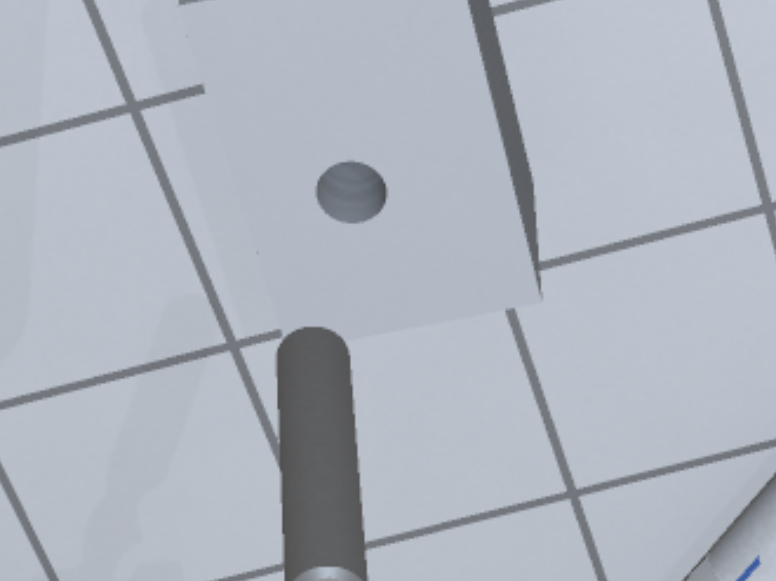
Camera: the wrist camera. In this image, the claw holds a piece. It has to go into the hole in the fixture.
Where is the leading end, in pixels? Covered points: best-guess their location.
(312, 354)
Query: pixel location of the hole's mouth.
(351, 192)
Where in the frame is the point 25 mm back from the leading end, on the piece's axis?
(323, 540)
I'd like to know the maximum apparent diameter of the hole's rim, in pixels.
71 px
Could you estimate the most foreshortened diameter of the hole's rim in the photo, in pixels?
61 px
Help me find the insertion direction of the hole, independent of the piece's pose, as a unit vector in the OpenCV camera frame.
[-0.09, -0.59, 0.80]
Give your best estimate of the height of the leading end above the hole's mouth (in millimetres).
35.5 mm
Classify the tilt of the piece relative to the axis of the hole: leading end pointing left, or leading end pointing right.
Left
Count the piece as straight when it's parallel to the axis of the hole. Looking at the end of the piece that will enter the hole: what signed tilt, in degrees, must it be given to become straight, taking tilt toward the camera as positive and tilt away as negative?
2°
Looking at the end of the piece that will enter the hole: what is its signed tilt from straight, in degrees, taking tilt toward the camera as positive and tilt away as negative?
-2°
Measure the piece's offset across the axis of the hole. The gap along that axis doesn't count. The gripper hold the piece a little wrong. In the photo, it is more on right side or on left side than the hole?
Left side
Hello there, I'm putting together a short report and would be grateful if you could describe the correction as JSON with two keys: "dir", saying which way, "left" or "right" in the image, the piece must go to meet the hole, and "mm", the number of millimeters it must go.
{"dir": "right", "mm": 2.5}
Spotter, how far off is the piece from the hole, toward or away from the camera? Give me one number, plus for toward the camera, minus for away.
+5.7 mm
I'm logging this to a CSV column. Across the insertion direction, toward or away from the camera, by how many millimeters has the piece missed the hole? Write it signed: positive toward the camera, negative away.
5.7
